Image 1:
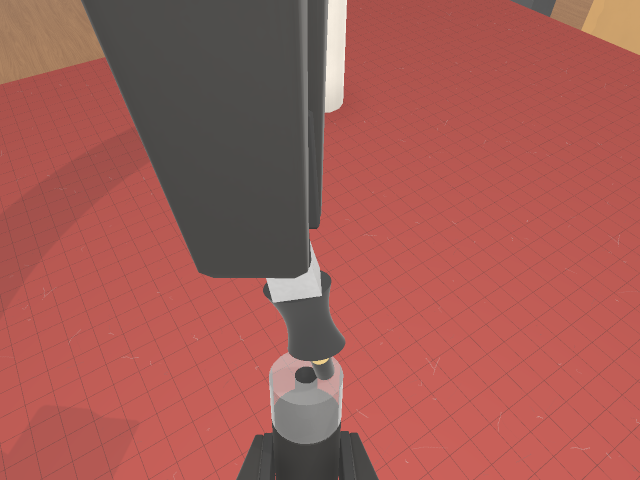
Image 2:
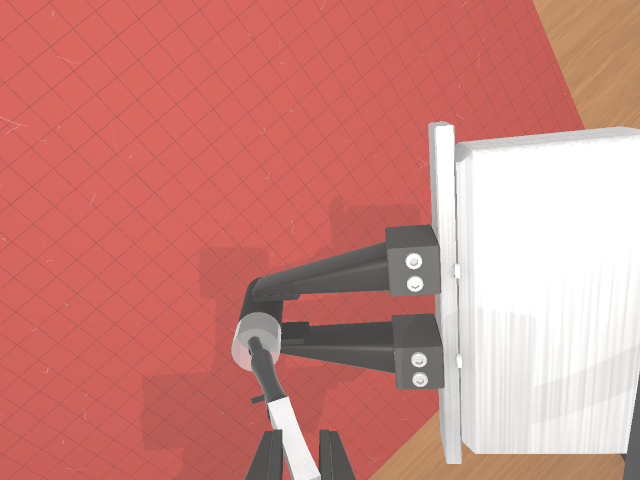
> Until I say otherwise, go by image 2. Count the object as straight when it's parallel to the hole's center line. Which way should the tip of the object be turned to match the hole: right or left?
Right
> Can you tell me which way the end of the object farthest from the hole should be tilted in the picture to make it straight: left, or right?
Left
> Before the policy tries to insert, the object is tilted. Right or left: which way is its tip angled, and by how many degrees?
Left, 18.7 degrees
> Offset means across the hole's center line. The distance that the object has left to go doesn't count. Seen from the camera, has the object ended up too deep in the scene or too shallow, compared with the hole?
Too shallow
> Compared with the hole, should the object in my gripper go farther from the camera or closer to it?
It should go farther from the camera.
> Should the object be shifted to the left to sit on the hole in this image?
No
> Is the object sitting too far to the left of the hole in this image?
Yes
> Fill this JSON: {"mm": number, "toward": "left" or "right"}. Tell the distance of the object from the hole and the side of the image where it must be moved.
{"mm": 1.0, "toward": "right"}
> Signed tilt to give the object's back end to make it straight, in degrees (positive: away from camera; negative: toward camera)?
-5.2°
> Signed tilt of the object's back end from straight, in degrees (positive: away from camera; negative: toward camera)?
+5.2°
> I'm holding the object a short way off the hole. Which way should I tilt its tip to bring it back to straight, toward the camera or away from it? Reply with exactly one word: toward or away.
away
